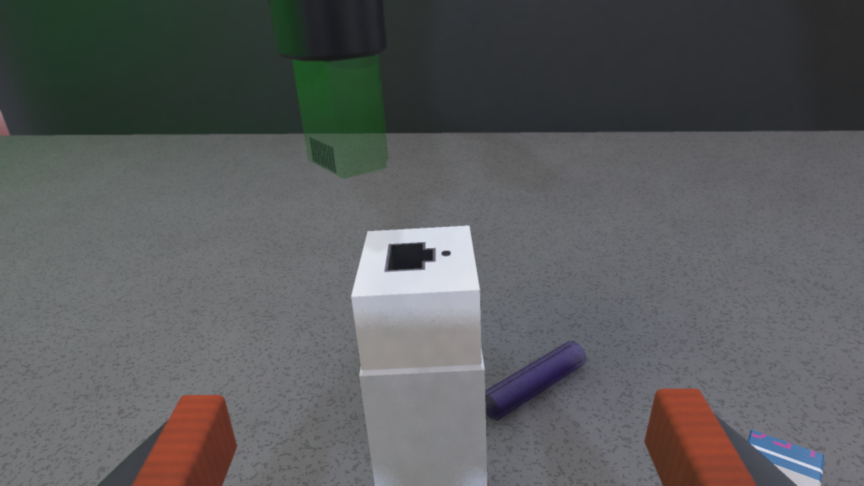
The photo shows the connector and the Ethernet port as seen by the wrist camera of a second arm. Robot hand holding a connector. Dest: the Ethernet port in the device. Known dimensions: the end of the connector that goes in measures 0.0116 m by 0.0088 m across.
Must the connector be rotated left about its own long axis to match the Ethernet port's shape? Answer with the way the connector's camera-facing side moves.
Yes
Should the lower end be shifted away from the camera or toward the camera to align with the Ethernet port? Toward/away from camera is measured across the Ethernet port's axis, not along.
Away
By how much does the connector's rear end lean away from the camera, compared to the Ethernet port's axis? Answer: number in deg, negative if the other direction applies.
0
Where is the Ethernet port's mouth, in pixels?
(405, 256)
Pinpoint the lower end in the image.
(346, 165)
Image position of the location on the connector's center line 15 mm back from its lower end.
(331, 53)
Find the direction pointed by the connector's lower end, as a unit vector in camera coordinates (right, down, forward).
[0.06, 0.90, 0.42]
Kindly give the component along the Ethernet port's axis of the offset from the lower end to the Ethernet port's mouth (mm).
29.2
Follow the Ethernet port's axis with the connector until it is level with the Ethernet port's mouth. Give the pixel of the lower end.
(368, 337)
